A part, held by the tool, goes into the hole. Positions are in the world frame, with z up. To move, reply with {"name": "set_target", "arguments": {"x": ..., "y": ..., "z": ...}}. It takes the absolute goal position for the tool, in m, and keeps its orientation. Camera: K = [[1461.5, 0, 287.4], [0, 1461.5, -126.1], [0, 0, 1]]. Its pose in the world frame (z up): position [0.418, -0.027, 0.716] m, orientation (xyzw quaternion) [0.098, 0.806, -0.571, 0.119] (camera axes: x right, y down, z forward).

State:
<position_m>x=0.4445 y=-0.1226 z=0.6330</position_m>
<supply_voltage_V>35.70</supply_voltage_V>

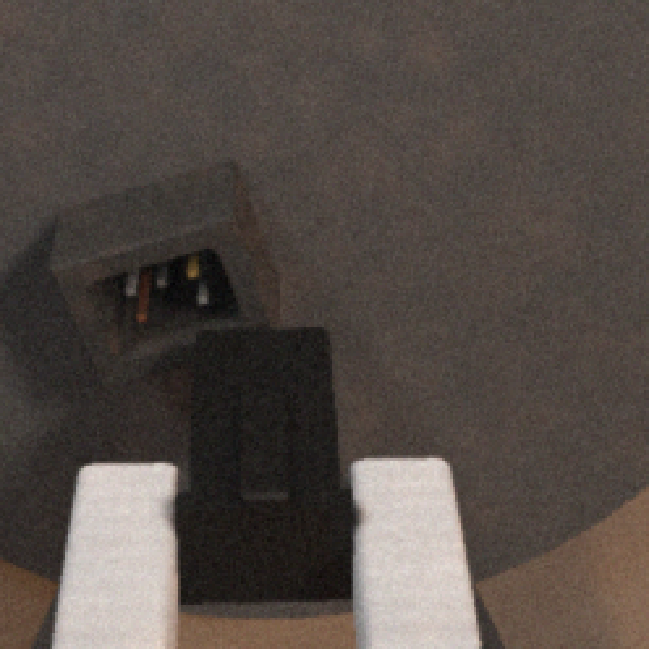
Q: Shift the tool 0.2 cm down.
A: {"name": "set_target", "arguments": {"x": 0.4445, "y": -0.1226, "z": 0.6310}}
